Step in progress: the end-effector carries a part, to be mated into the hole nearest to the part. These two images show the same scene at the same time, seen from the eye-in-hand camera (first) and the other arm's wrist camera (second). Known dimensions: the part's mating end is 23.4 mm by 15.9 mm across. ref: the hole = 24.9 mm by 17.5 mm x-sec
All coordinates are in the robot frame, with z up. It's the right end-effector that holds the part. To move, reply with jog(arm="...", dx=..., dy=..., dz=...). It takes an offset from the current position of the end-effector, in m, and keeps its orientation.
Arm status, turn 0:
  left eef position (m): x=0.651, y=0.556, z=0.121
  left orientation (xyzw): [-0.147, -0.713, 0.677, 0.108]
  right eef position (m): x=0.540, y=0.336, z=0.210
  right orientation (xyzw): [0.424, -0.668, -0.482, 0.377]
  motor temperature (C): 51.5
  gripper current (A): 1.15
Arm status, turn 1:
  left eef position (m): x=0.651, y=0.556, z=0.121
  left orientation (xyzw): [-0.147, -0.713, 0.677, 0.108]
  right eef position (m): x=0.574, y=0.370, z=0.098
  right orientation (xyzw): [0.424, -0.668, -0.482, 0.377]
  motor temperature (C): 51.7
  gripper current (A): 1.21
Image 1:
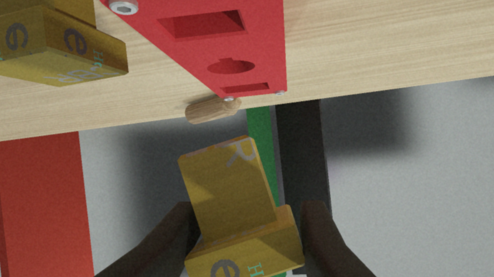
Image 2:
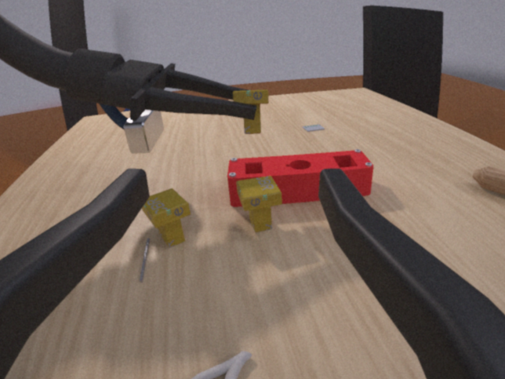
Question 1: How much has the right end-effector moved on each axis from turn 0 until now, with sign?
x=0.034, y=0.034, z=-0.112
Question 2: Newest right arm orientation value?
[0.424, -0.668, -0.482, 0.377]
